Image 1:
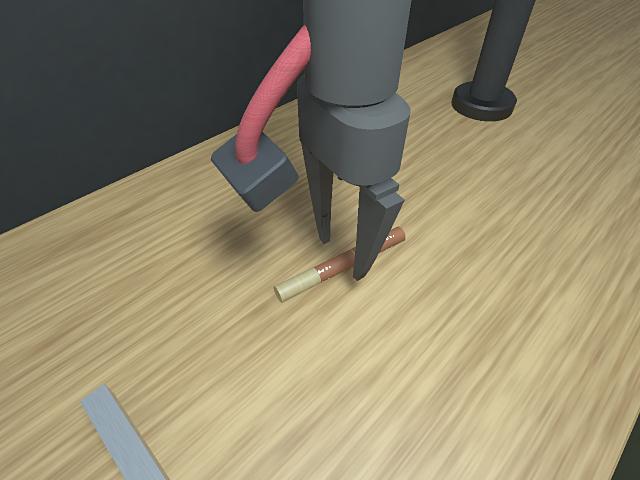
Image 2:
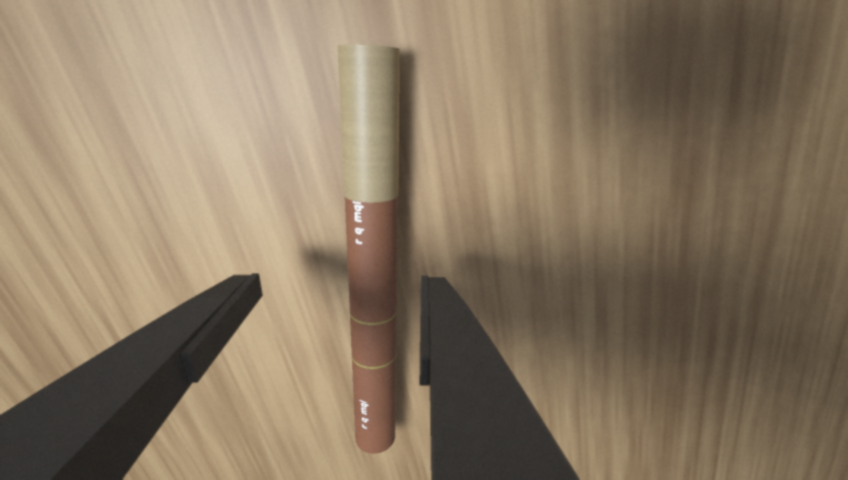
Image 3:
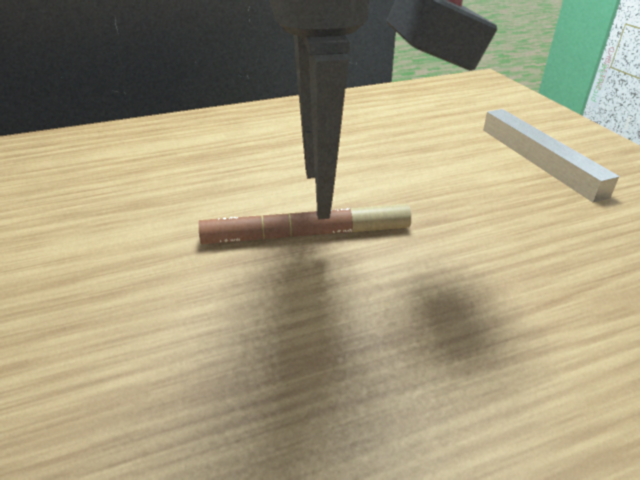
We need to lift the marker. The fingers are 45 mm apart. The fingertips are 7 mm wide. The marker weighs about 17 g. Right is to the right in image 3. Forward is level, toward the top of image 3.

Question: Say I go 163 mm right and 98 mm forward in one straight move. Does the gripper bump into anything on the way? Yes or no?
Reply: No
